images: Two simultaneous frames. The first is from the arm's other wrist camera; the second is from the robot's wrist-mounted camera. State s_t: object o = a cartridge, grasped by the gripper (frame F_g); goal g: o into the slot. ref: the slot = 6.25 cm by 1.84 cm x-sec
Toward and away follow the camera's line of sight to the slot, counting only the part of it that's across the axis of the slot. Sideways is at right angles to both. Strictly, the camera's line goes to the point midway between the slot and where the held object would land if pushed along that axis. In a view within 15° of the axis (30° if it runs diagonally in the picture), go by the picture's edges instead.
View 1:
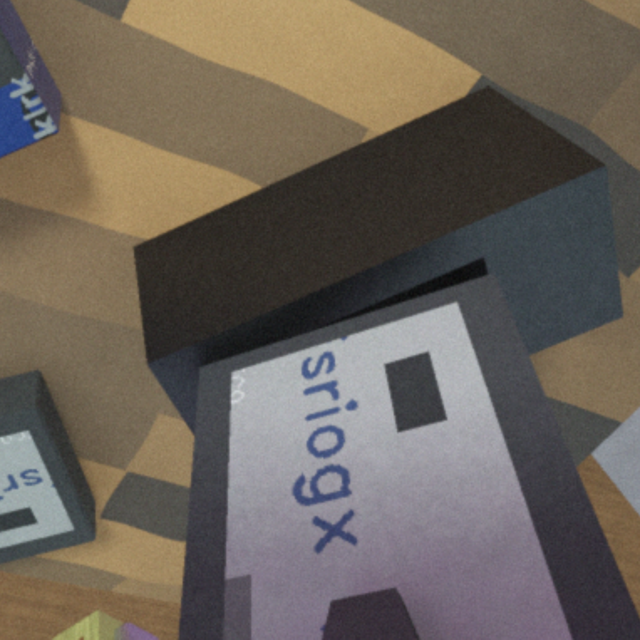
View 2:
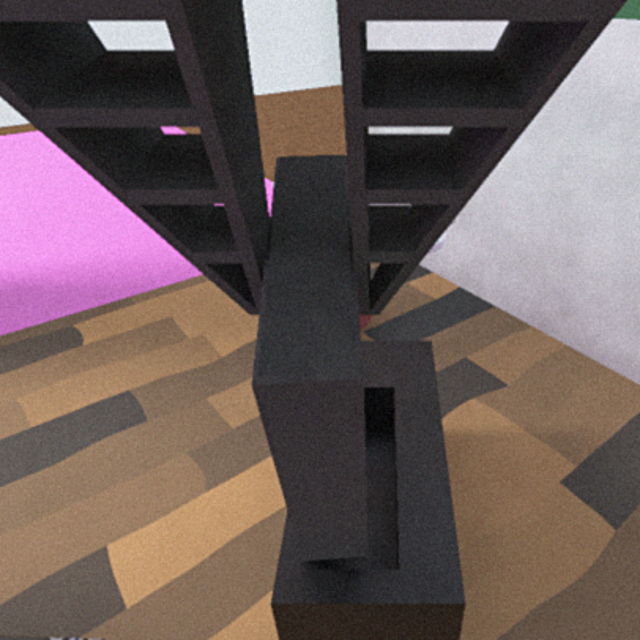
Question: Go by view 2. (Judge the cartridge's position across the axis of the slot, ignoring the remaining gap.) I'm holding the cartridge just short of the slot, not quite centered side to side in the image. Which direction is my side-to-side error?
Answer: Leftward.
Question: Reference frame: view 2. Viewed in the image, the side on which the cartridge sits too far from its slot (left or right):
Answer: Left
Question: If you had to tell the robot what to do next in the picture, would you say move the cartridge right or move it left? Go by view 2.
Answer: I'd say move it right.
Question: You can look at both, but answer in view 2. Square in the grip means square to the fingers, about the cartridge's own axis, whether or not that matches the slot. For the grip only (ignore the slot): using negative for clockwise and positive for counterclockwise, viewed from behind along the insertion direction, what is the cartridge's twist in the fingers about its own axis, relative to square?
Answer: 5°
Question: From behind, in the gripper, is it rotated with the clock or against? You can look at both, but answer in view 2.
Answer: against
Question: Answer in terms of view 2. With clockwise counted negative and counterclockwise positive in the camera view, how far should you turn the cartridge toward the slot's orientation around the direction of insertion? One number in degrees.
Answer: -5°
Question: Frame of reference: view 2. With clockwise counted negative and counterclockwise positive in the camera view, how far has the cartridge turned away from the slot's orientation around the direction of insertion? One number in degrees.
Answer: +5°
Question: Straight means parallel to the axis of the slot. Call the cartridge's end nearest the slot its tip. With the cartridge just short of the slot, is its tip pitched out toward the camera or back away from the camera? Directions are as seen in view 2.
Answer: Back away from the camera
